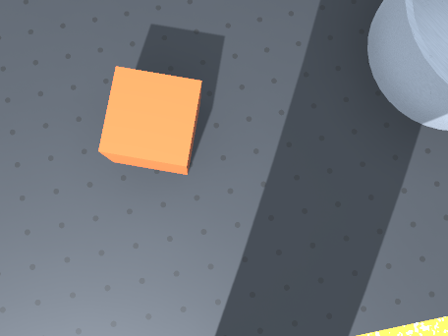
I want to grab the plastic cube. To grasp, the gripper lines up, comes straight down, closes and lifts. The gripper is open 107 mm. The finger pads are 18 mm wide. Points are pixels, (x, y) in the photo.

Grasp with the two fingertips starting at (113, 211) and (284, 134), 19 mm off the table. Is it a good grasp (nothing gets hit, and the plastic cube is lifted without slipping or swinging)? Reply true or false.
false
